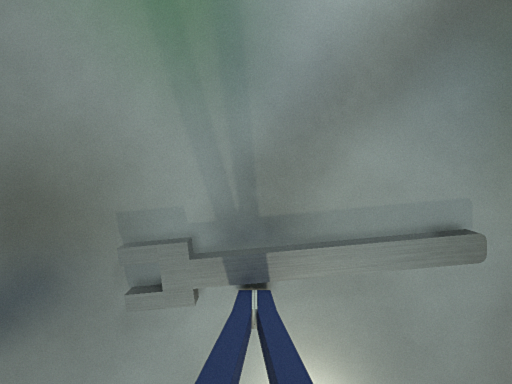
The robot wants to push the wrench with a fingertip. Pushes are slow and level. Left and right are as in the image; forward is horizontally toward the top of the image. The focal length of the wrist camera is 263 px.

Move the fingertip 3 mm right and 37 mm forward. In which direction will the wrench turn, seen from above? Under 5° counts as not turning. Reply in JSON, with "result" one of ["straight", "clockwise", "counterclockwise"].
{"result": "clockwise"}

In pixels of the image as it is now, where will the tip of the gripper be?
[260, 237]

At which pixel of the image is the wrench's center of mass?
[285, 262]

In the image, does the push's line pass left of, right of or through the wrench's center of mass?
Left of it

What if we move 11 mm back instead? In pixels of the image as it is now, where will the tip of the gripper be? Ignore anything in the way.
[254, 316]
